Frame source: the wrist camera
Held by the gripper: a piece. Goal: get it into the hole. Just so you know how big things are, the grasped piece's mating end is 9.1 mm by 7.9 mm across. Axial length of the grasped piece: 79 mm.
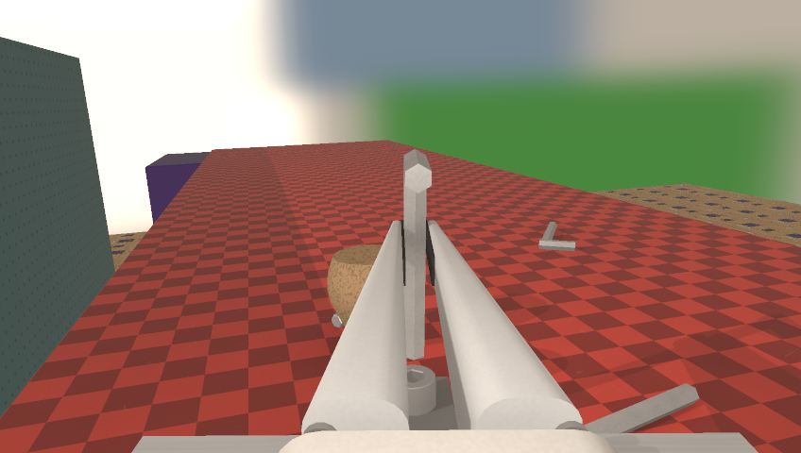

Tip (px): (413, 354)
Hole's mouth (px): (412, 375)
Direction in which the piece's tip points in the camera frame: [0.00, 0.96, 0.29]
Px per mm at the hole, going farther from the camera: 1.3
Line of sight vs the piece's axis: 60 deg
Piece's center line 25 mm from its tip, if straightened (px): (411, 294)
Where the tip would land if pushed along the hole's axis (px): (414, 379)
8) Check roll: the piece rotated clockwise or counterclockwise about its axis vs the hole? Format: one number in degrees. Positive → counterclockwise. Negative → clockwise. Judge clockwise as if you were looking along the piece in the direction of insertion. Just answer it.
-1
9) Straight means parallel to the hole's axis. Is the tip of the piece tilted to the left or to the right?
The tip is tilted to the left.
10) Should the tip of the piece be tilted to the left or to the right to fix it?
The tip should be tilted to the right.
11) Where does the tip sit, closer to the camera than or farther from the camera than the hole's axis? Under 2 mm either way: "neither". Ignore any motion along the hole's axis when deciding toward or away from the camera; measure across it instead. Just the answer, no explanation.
Closer
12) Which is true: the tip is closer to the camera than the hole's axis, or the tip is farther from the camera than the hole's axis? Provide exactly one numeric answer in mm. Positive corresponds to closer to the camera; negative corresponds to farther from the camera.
3.2
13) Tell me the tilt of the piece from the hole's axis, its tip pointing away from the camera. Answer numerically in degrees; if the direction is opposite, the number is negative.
3
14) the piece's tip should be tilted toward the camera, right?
yes
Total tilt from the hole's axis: 3 deg
